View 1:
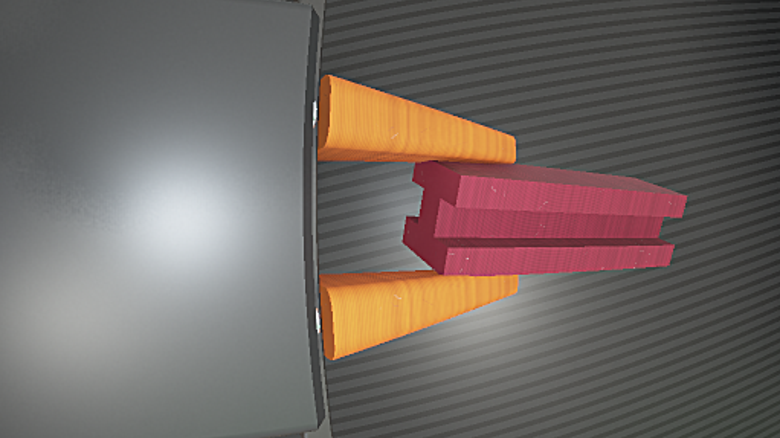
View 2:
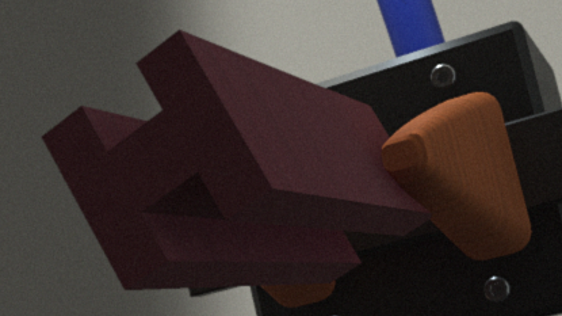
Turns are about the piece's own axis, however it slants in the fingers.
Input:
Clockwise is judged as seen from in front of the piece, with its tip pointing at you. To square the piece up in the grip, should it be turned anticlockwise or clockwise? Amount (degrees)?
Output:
Clockwise, 18°
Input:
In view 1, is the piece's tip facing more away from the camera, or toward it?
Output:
Away
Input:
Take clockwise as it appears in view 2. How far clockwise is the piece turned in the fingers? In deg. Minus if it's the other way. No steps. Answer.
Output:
-18
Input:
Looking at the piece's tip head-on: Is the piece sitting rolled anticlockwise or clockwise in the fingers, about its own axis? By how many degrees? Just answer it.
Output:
Anticlockwise, 18°
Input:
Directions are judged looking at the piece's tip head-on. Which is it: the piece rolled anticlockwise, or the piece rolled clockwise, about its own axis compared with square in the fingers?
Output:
Anticlockwise
